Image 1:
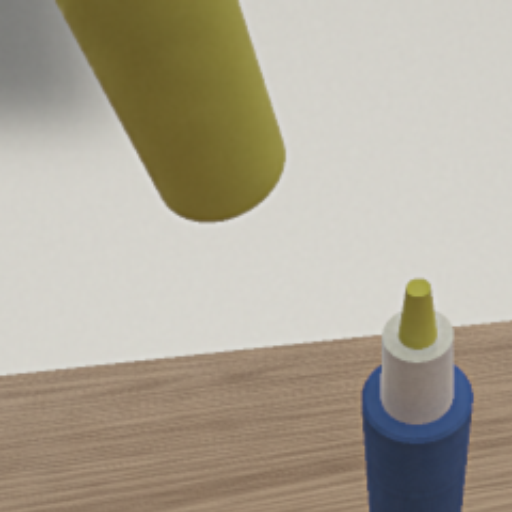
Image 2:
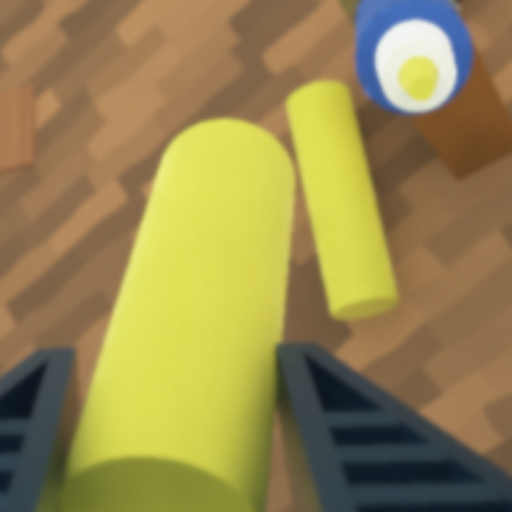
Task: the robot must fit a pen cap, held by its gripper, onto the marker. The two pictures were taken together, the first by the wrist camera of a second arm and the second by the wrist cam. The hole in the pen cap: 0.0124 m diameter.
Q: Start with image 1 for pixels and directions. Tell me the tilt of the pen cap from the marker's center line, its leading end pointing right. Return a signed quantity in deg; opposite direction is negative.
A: 7
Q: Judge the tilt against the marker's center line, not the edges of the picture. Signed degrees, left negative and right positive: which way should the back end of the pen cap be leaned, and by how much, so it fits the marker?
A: +7°
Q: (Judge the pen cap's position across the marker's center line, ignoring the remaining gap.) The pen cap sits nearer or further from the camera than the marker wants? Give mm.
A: Further, 8.8 mm.
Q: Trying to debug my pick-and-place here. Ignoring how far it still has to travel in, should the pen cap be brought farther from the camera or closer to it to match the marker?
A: Closer
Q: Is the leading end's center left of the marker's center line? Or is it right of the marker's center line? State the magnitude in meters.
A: Left, 0.0228 m
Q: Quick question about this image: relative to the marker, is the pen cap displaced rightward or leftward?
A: It's displaced leftward.
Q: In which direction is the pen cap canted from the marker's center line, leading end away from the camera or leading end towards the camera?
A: Away
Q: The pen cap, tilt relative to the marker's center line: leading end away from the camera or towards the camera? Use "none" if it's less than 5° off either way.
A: Away
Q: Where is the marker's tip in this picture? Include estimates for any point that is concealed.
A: (418, 287)
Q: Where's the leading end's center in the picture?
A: (220, 167)
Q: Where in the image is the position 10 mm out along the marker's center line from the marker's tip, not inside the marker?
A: (419, 227)
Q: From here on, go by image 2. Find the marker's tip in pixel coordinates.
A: (421, 88)
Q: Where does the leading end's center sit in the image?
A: (227, 180)
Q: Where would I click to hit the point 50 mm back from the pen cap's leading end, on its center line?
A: (170, 466)
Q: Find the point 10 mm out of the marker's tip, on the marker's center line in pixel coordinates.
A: (426, 105)
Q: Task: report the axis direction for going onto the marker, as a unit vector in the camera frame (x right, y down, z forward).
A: [0.17, -0.36, 0.92]
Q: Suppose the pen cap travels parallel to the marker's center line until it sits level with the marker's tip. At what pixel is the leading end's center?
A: (240, 149)
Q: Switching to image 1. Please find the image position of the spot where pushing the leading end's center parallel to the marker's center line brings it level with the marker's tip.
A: (240, 259)
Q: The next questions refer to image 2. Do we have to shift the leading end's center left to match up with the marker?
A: No
